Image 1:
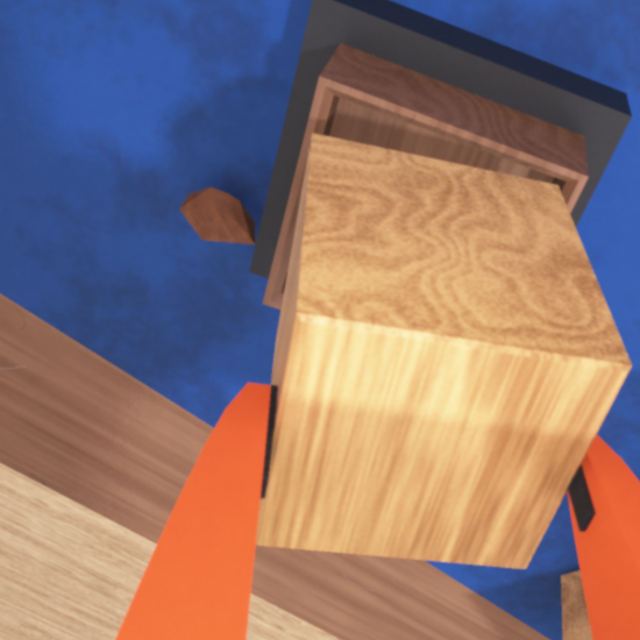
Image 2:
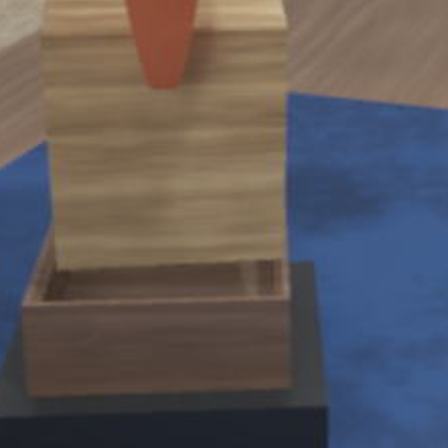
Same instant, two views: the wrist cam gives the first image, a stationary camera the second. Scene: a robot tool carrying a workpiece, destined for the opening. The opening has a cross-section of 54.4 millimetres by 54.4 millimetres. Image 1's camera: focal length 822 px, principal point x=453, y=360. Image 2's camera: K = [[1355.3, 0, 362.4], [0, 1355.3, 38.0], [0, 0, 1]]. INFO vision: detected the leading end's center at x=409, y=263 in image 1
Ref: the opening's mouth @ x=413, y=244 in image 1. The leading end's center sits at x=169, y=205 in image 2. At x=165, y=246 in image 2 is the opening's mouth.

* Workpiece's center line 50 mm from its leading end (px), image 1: x=425, y=415
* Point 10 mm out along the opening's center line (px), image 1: x=408, y=266
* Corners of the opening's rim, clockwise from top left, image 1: x=331, y=98, x=566, y=185, x=480, y=364, x=279, y=297
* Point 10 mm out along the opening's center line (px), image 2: x=163, y=209
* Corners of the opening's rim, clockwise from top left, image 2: x=70, y=207, x=271, y=202, x=274, y=292, x=39, y=298
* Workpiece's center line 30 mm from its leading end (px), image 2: x=167, y=100
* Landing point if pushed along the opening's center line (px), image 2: x=171, y=246
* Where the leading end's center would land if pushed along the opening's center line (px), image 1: x=415, y=239
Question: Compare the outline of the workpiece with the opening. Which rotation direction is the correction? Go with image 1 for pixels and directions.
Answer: Clockwise
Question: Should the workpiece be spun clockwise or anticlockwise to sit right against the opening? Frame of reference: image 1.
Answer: clockwise
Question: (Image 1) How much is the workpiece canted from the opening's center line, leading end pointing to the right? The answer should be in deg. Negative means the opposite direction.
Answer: -10.5
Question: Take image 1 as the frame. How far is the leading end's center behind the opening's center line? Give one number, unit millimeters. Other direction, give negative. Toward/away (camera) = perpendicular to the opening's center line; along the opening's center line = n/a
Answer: -1.5
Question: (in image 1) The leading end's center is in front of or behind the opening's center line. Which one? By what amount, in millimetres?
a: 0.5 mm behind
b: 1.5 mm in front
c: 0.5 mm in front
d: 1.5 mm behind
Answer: b
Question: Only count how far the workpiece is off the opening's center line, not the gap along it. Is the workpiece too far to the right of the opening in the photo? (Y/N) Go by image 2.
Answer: Y
